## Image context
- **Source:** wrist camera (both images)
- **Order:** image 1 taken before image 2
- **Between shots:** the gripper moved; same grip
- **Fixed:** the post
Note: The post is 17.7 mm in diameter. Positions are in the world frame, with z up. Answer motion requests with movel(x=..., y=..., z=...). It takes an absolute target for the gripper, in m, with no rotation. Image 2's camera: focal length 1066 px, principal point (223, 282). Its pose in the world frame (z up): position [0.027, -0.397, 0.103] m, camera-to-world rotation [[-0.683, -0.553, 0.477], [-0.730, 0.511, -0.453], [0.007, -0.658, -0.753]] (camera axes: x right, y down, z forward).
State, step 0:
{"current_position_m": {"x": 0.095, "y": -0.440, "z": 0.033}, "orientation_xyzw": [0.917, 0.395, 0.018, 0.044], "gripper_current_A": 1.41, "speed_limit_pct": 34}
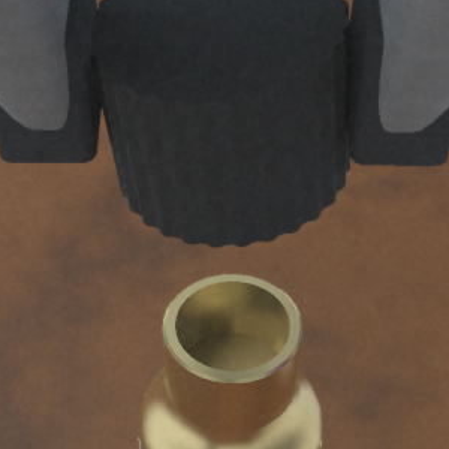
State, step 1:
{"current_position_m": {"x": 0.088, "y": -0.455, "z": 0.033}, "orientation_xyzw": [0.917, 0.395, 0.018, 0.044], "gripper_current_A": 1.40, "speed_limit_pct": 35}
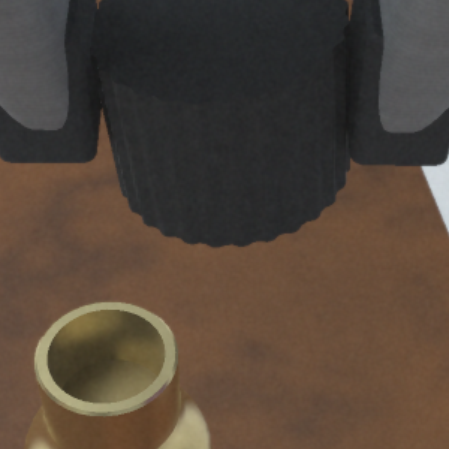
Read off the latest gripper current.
1.40 A
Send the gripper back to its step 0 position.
movel(x=0.095, y=-0.440, z=0.033)
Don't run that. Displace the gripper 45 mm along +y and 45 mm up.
movel(x=0.088, y=-0.410, z=0.078)
